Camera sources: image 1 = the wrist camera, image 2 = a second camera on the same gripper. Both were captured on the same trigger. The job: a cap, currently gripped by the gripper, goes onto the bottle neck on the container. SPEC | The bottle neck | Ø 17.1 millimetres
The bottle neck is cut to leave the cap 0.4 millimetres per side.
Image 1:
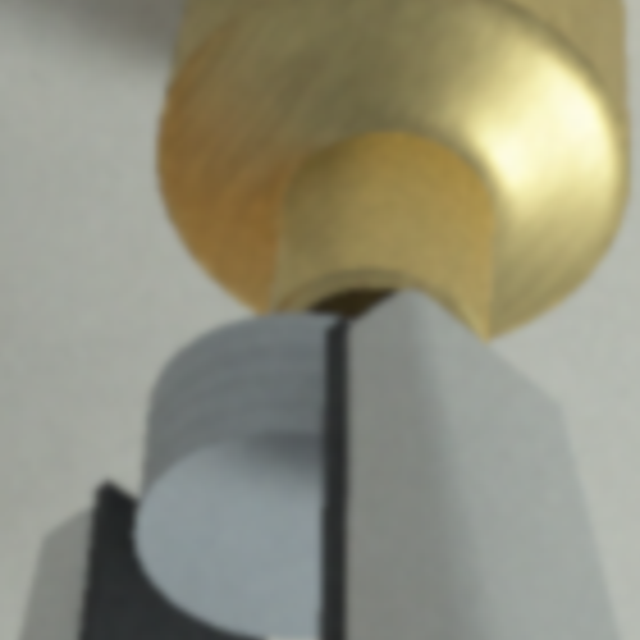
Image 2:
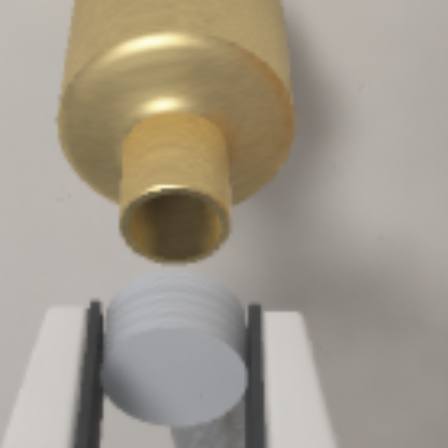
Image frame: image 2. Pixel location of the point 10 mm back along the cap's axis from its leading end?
(174, 371)

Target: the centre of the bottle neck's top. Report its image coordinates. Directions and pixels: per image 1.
(375, 357)

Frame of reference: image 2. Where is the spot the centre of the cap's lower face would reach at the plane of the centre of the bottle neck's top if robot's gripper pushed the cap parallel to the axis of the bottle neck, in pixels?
(176, 260)

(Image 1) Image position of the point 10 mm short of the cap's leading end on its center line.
(291, 523)

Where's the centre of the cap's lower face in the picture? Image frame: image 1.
(295, 418)

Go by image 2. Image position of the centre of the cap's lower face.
(175, 321)

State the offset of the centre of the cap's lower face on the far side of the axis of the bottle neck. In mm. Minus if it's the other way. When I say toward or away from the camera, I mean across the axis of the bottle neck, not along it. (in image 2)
7.0

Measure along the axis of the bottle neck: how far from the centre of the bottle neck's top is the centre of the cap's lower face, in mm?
12.5 mm

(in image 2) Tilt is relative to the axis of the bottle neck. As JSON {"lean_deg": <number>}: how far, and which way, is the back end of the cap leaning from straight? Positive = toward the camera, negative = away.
{"lean_deg": 4}

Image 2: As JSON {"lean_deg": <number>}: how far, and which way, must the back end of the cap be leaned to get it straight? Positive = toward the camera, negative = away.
{"lean_deg": -4}

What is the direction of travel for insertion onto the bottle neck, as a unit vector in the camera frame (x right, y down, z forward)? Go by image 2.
[-0.01, -0.74, 0.67]

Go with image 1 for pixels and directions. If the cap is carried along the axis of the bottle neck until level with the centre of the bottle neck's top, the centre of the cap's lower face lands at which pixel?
(309, 304)

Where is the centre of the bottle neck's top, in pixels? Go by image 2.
(174, 227)

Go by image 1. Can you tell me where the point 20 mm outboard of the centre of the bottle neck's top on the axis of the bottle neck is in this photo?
(358, 546)

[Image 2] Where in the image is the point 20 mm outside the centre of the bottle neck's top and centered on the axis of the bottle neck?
(173, 328)

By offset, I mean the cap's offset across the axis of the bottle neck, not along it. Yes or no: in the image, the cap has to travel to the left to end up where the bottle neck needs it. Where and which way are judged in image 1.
No

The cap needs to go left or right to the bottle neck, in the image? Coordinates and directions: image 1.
Right
